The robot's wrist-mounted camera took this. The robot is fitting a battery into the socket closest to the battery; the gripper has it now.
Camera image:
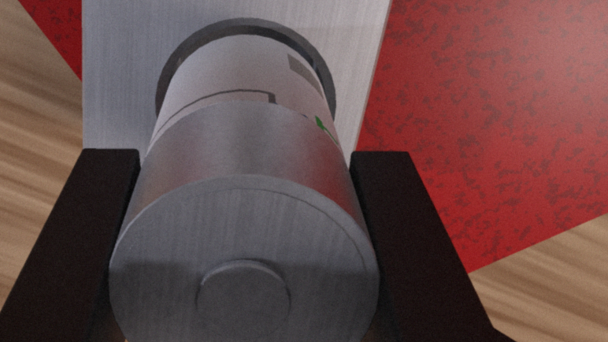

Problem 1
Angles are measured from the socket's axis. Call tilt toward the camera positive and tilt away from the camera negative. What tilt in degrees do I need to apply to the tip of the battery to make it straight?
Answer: +2°
